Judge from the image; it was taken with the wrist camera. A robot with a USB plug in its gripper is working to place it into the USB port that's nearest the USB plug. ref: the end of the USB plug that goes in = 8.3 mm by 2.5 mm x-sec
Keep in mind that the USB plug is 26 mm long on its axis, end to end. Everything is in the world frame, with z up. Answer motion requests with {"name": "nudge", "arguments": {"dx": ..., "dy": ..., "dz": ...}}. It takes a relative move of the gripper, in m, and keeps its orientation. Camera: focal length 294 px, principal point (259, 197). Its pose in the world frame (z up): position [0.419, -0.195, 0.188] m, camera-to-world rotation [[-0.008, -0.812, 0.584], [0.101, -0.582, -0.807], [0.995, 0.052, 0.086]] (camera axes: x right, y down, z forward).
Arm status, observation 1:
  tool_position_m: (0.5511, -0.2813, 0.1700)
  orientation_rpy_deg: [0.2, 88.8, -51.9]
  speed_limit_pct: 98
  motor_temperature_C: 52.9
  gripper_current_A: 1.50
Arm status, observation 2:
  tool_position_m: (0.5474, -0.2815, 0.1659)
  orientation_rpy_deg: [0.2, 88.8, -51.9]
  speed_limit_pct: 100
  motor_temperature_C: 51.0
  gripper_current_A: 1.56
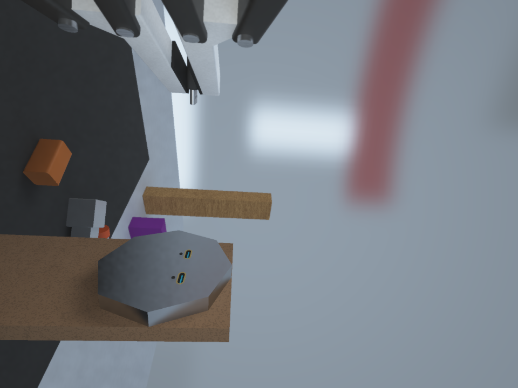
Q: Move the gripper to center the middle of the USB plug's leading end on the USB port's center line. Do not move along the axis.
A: {"name": "nudge", "arguments": {"dx": 0.0025, "dy": -0.0015, "dz": -0.0044}}
